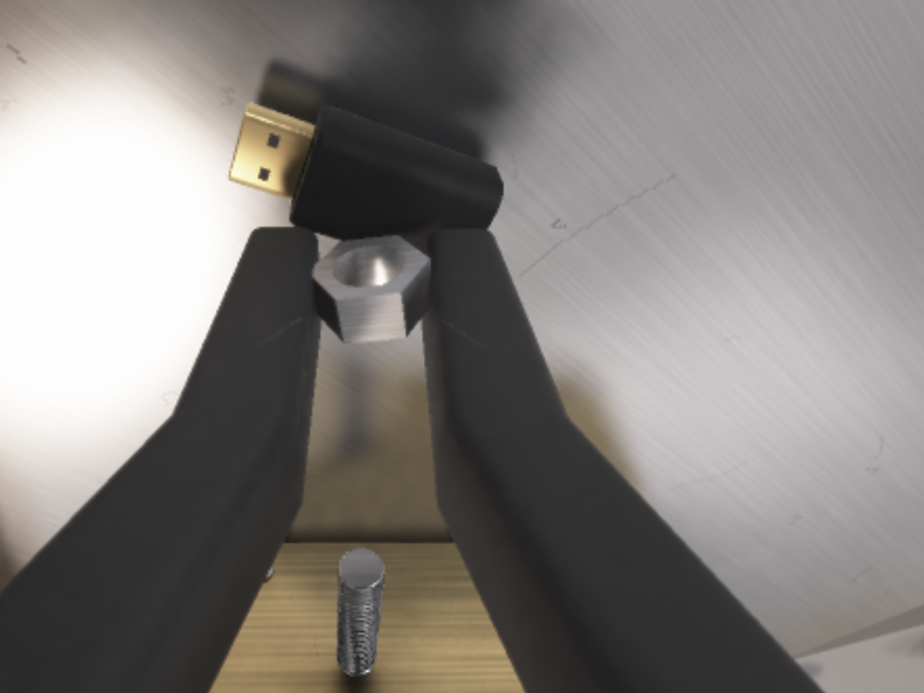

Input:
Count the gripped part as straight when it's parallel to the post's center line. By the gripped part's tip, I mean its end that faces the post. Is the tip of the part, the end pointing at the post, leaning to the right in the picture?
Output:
Yes
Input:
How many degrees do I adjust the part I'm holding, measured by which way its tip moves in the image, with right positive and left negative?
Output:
-10°
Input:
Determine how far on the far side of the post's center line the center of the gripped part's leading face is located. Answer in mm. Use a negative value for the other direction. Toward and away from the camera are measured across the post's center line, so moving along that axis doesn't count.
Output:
3.5
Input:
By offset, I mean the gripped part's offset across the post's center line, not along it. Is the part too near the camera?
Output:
No
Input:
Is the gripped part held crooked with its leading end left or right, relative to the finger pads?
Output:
right
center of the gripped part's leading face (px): (375, 311)
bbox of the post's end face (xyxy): [339, 547, 384, 588]
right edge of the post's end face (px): (384, 568)
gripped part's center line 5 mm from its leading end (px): (368, 266)
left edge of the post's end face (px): (338, 566)
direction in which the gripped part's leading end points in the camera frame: [0.13, 0.77, 0.63]
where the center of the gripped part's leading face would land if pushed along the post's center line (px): (361, 543)
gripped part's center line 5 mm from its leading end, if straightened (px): (378, 265)
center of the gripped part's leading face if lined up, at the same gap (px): (375, 333)
